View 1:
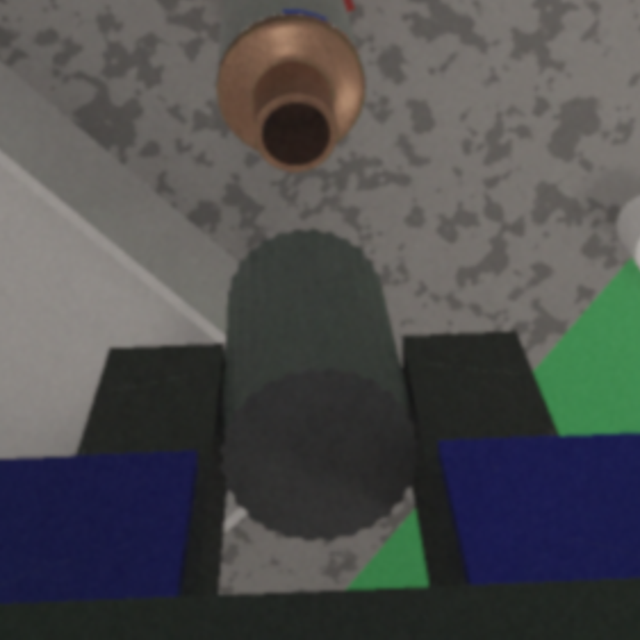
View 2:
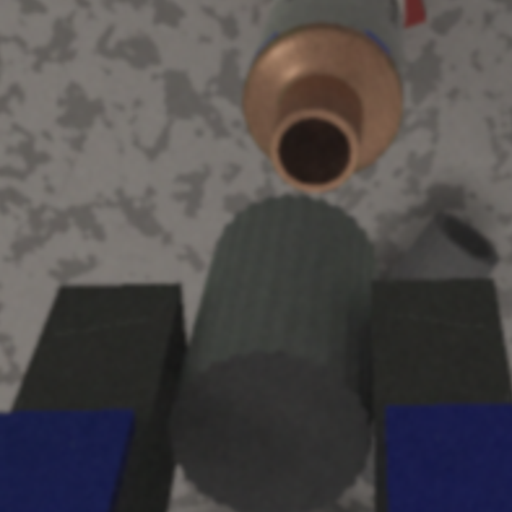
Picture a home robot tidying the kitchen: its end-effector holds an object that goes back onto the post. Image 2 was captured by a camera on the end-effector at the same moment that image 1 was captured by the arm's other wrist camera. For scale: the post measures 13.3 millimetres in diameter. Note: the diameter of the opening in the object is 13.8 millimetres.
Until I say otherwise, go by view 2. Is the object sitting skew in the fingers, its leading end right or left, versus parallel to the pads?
Right
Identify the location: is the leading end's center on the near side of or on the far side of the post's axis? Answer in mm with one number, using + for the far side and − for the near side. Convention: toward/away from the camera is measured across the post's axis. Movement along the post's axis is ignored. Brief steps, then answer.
View 2: leading end at (295, 267), post at (314, 152)
View 1: leading end at (305, 300), post at (296, 134)
Let g be the gap along the axis, d the offset away from view 2's camera, and s the offset to the right in view 2
s ≈ 0.1 mm
In view 2 it looks 13.2 mm out along the axis: 0.39 g + 0.92 d = 13.2
In view 1 it looks 19.9 mm out along the axis: 0.39 g - 0.89 d - 0.22 s = 19.9
Solving: g = 42.6 mm, d = -3.7 mm
=> -3.7
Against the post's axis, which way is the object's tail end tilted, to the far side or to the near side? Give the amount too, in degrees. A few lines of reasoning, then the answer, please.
Leading end at (295, 267)
30 mm back along its center line: (269, 435)
If it were straight, that would be at (268, 421)
The difference has a component of 13.8 px to the far side
At about 9.31 px/mm, that's 13.8 / 9.31 = 1.5 mm
Its tail end leans asin(1.5 / 30) = 3° that way, so its leading end points to the near side
=> 3° to the far side
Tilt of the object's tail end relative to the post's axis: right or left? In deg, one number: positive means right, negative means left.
1
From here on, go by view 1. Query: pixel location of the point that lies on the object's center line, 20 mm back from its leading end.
(314, 394)
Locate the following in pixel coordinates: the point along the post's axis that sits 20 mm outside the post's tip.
(301, 189)
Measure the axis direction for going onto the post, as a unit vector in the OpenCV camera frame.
[-0.04, -0.30, 0.95]
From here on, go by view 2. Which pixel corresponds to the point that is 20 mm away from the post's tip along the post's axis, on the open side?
(304, 209)
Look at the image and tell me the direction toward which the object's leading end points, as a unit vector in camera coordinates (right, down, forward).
[0.03, -0.39, 0.92]
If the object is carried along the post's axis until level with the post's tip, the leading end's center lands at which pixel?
(319, 129)
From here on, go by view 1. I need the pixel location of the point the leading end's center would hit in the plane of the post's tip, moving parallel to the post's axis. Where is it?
(292, 155)
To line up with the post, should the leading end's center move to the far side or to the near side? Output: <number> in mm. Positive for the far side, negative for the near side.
-3.5
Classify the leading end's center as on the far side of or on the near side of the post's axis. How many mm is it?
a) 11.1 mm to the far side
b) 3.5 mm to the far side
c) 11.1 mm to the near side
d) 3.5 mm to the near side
b
